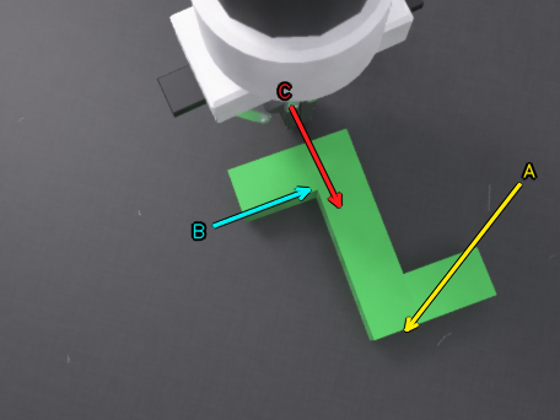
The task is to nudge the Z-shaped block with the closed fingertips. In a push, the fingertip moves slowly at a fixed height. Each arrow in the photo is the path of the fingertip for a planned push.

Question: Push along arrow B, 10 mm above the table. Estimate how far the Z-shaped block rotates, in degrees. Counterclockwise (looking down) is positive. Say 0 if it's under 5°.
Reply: -22
